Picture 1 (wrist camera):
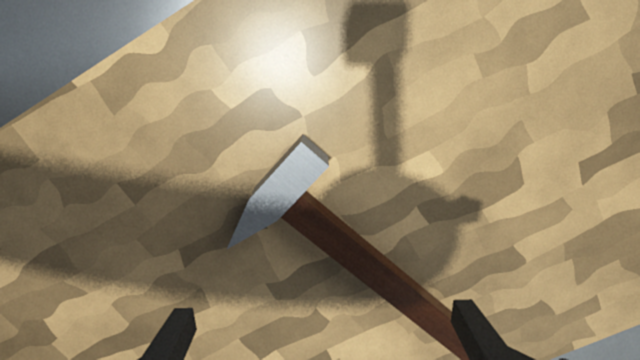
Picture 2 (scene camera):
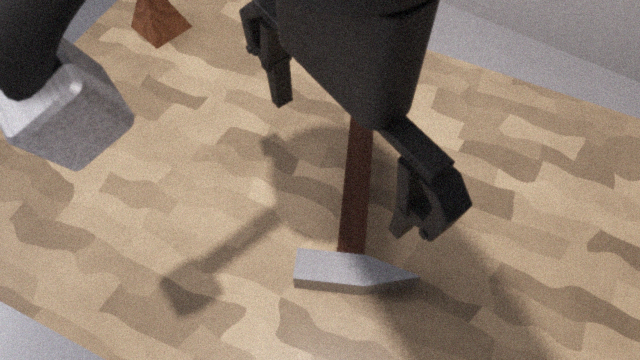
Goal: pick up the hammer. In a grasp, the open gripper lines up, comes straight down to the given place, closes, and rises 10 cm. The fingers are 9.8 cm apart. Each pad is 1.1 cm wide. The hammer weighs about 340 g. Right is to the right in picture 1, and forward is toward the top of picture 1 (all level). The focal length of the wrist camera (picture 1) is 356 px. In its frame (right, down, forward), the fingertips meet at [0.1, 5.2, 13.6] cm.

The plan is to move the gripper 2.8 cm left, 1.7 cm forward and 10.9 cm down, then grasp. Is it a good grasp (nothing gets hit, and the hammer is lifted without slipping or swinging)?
Yes

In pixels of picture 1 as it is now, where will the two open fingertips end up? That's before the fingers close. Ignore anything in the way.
[202, 180] and [352, 176]

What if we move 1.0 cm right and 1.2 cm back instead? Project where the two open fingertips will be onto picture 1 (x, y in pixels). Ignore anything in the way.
[223, 342] and [473, 335]

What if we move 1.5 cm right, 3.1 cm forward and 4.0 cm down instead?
[247, 202] and [461, 195]

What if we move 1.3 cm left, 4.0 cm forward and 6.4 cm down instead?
[201, 167] and [392, 162]

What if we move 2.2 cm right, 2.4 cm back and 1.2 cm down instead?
[260, 343] and [483, 337]
